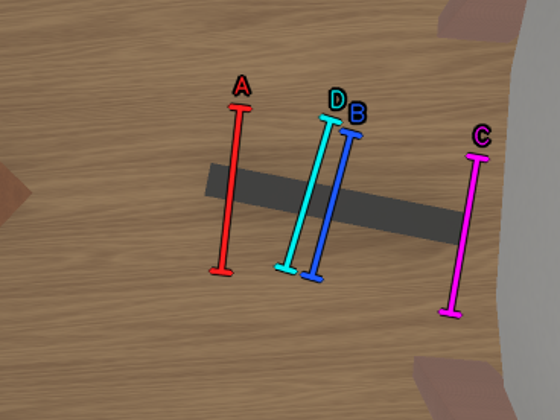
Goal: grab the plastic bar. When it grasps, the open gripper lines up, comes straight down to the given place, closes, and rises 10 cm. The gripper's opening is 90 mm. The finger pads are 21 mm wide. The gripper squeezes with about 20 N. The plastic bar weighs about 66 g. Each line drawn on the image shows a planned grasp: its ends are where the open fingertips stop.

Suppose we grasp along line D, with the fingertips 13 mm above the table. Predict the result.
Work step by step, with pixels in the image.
Open fingertips: [285, 269] and [330, 119]
Way in: clear.
The fingers overlap it by 14 mm from their tips.
Width at the pads: 19 mm
Once gripped, the pads press on it head-on.
Weight: about 66 g
Center of mass: [335, 203], 17 mm horizontally from the middle of where it's gripped
The pads can hold that.
Answer: It's held firmly, and lifts cleanly.
